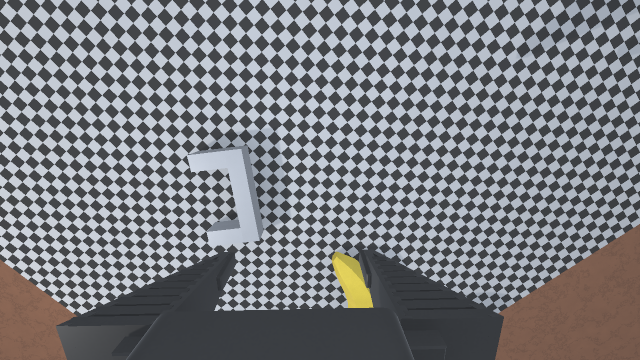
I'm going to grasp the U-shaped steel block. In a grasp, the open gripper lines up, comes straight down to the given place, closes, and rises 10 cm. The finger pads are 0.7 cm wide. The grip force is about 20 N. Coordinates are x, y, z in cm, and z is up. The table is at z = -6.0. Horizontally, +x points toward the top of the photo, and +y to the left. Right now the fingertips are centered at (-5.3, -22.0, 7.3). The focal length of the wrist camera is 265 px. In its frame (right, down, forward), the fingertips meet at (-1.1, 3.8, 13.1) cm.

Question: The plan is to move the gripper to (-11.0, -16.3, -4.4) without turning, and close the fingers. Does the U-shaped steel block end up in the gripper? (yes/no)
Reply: no

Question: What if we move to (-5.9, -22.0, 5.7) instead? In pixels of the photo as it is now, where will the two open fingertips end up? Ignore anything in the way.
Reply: (244, 251) and (354, 250)

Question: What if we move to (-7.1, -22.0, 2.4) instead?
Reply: (258, 241) and (346, 240)
